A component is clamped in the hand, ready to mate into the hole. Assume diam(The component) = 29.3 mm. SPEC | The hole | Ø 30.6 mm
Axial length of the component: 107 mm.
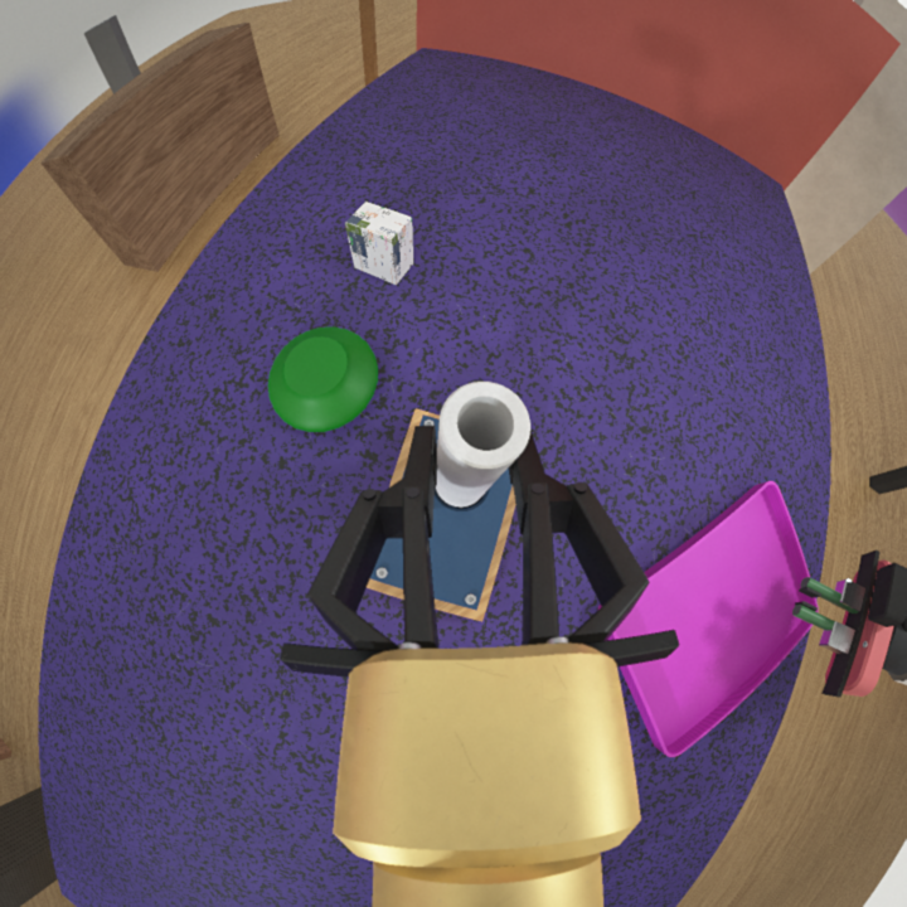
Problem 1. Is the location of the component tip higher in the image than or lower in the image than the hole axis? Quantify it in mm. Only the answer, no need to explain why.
0.0 mm
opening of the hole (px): [461, 482]
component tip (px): [460, 481]
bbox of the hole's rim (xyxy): [435, 456, 487, 508]
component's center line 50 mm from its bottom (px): [468, 462]
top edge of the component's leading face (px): [460, 456]
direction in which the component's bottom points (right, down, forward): [-0.06, 0.24, 0.97]

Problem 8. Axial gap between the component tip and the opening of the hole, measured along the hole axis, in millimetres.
Unclear when looking along the axis: roughly 0 to 7 mm. A side view would settle it.
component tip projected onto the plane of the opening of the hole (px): [460, 482]
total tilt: 0 degrees
